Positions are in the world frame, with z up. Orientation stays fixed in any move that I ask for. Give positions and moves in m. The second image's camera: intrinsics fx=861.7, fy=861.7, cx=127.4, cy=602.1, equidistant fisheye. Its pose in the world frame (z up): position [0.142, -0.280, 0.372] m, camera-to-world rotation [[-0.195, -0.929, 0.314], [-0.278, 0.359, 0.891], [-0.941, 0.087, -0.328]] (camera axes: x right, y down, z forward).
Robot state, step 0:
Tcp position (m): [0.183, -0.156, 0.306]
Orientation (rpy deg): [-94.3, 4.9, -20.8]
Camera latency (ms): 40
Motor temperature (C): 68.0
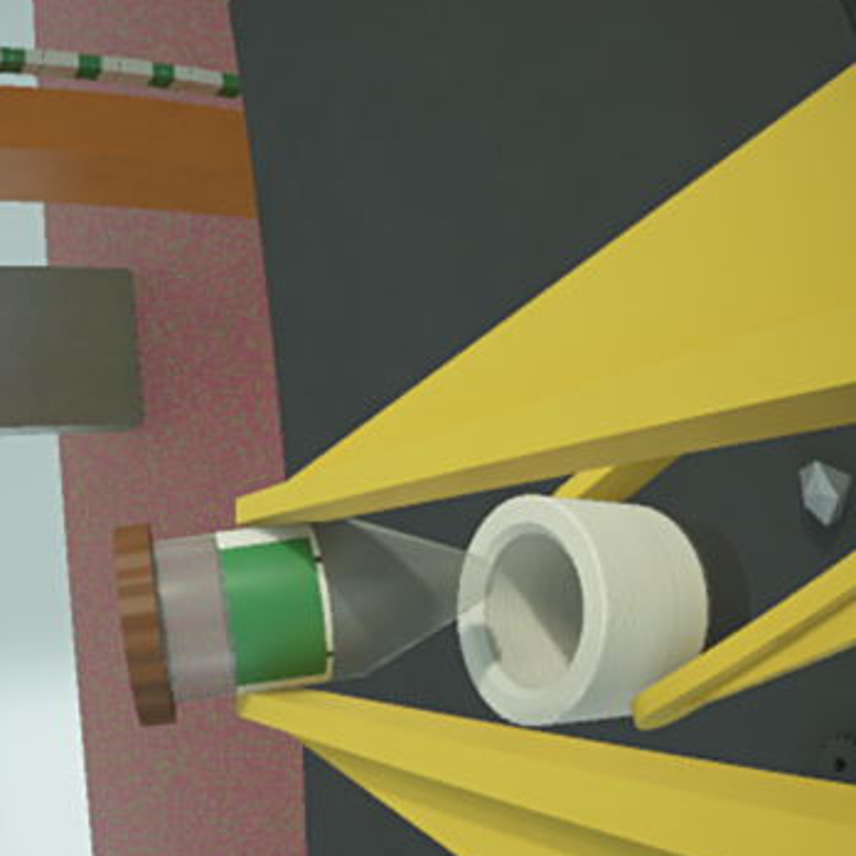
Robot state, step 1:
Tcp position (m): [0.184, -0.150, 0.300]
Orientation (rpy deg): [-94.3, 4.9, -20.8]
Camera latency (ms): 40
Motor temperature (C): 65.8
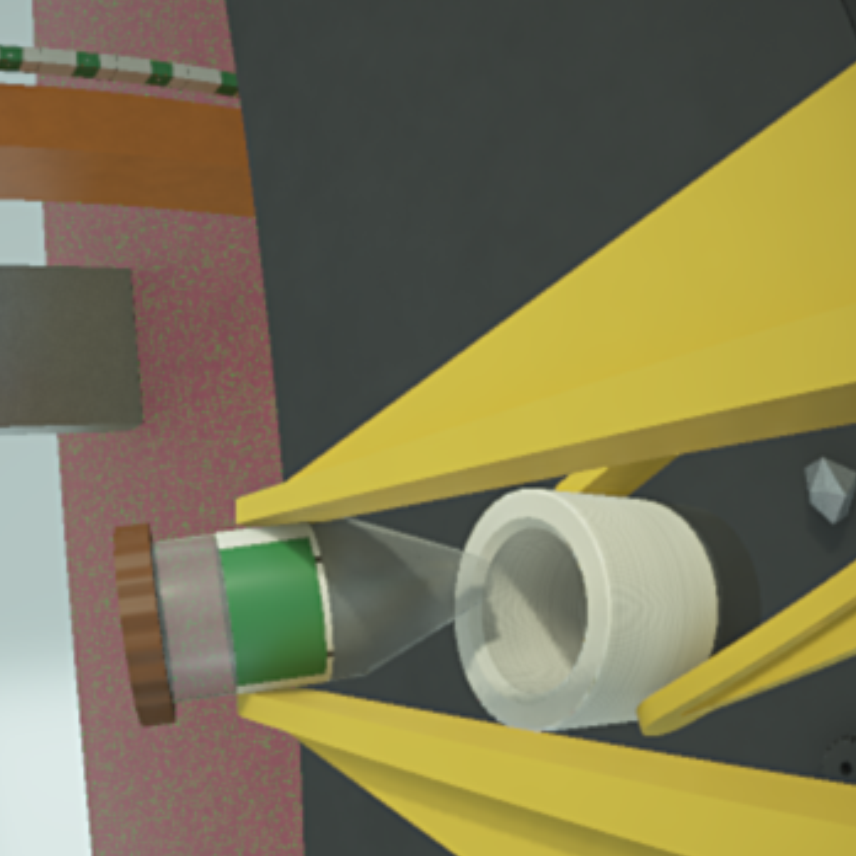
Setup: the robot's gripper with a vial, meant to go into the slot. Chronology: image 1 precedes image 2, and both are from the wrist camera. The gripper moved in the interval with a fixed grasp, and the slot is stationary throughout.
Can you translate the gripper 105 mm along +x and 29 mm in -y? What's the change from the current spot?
[0.105, -0.029, 0.000]
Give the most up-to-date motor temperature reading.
65.8 C
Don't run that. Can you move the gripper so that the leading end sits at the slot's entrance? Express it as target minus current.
[-0.008, -0.005, -0.001]
